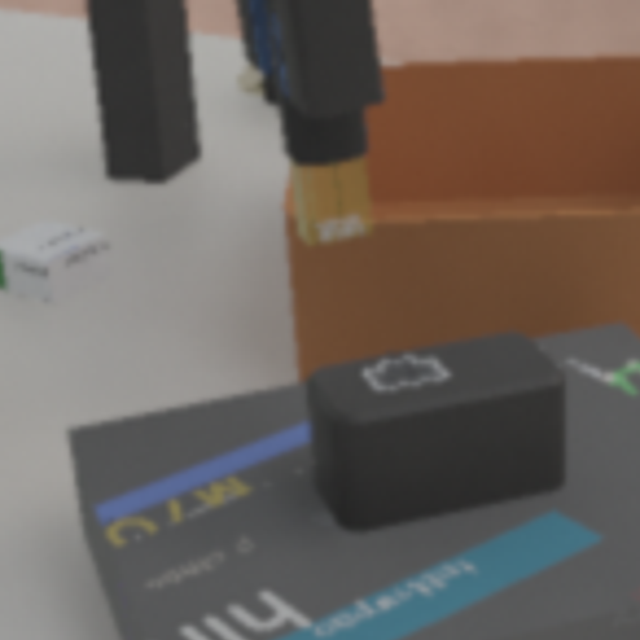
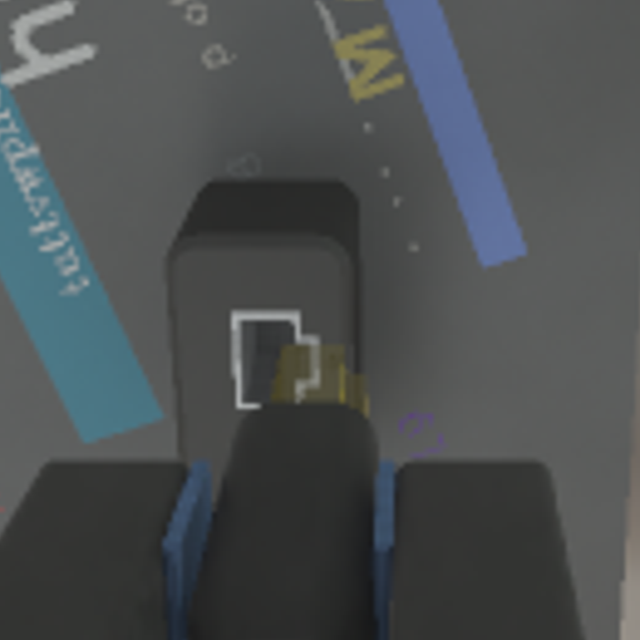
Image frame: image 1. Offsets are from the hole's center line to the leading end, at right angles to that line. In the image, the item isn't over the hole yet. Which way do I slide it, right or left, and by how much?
Right, 11 mm

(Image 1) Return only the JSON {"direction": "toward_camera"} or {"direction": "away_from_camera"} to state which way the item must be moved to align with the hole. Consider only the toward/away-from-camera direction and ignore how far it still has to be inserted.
{"direction": "toward_camera"}
